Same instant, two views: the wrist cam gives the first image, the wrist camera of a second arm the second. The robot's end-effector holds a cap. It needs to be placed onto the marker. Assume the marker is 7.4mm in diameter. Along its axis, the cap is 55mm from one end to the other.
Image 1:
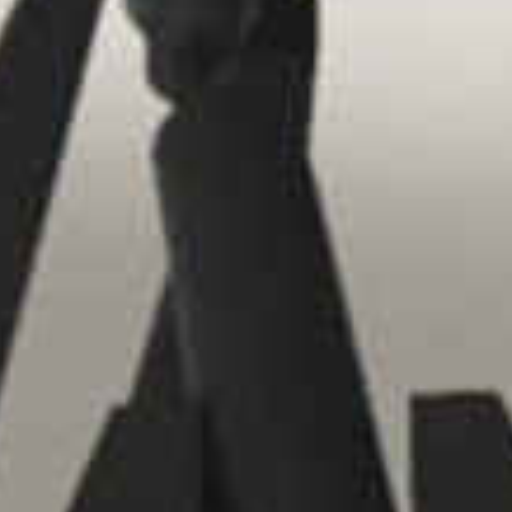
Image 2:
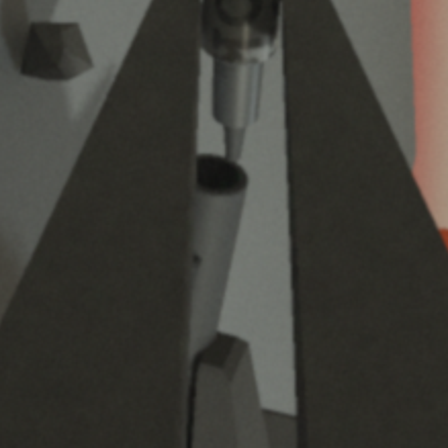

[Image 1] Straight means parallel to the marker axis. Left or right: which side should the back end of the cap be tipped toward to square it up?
Left

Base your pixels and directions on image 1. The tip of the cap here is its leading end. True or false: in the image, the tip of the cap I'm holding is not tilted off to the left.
False

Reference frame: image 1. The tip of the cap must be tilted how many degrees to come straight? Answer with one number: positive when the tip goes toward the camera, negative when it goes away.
-3.4°

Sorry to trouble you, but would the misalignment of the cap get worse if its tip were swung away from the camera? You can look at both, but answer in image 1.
No

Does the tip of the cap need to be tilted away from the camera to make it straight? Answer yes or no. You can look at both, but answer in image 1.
yes

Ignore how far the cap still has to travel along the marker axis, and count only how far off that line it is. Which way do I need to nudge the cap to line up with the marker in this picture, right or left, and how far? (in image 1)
Left, 2.7 mm

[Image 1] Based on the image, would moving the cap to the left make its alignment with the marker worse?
No

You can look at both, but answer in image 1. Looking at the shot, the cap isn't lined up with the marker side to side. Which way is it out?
Right
